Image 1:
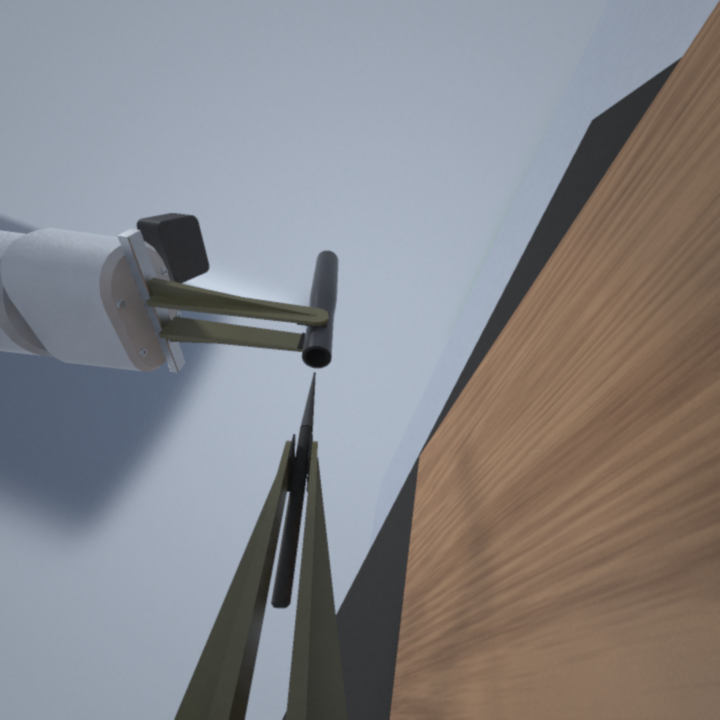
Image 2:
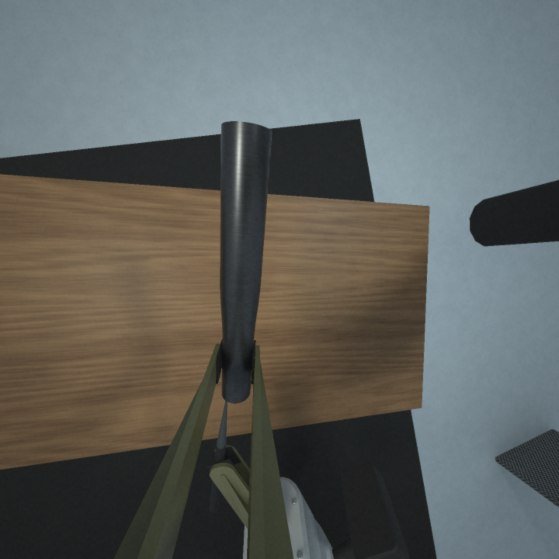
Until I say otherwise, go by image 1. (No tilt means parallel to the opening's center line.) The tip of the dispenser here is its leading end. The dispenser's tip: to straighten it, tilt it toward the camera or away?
Away, by 4°.
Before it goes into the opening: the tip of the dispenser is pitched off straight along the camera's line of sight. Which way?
Toward the lens
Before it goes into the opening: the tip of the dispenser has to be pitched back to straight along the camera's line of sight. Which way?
Away from the lens
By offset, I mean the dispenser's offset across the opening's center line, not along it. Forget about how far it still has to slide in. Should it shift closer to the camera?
Yes
